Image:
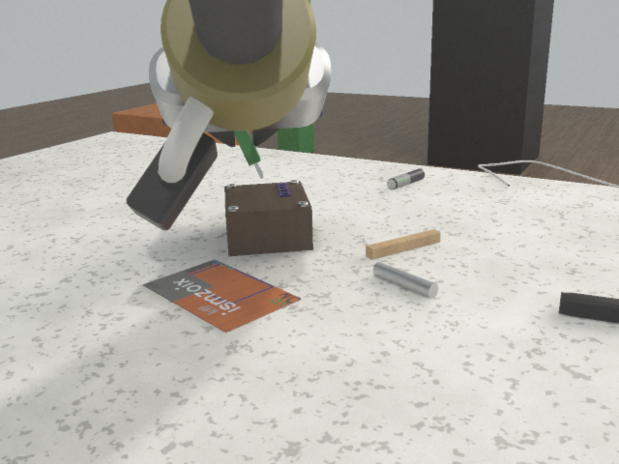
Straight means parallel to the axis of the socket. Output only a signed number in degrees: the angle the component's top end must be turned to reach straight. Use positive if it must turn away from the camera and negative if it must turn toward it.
-11

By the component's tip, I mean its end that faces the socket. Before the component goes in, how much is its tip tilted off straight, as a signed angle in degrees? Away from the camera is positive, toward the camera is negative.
-11°

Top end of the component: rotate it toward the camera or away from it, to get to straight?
Toward

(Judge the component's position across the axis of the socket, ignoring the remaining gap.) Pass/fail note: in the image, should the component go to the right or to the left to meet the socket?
To the right

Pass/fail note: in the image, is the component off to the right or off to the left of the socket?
Off to the left

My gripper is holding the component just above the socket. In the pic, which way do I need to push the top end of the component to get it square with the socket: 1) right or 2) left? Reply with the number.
1

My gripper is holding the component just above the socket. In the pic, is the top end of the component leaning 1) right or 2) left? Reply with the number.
2

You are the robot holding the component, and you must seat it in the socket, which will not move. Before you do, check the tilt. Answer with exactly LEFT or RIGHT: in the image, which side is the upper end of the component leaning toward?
LEFT
